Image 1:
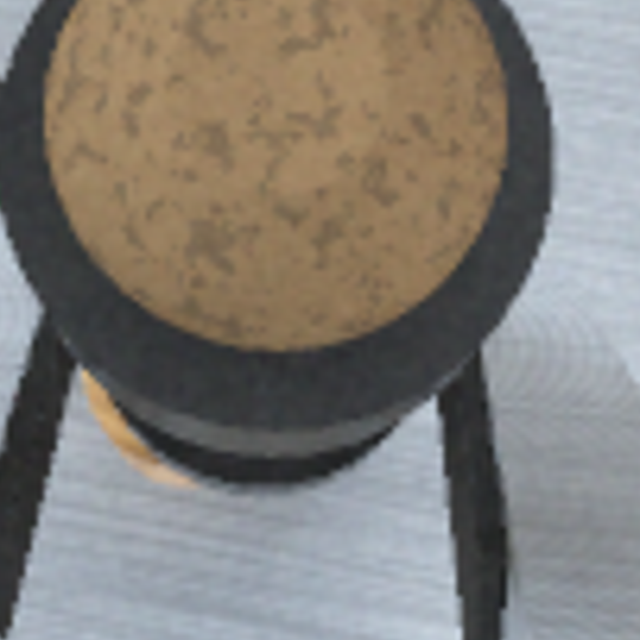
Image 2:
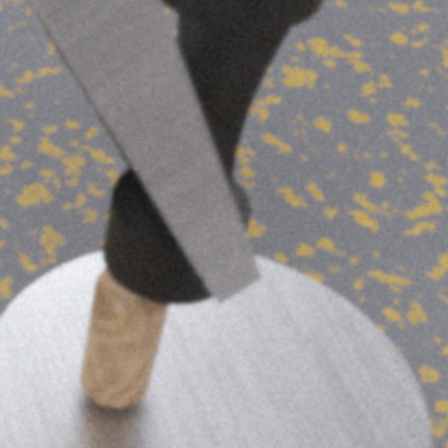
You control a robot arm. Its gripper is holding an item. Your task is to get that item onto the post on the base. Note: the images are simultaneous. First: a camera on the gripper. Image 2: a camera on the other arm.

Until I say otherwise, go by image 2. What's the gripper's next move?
Shift the item 4 mm left and 3 mm away from the camera. Then push it straight on.
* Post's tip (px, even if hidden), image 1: [178, 364]
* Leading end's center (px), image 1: [259, 328]
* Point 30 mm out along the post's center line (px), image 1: [165, 305]
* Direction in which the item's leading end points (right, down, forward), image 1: [0.05, 0.34, 0.94]
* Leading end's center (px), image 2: [167, 259]
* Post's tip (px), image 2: [135, 280]
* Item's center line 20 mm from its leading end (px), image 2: [193, 153]
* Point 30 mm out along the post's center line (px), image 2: [167, 124]
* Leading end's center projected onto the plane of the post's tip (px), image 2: [158, 299]
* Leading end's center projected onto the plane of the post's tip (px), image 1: [258, 344]
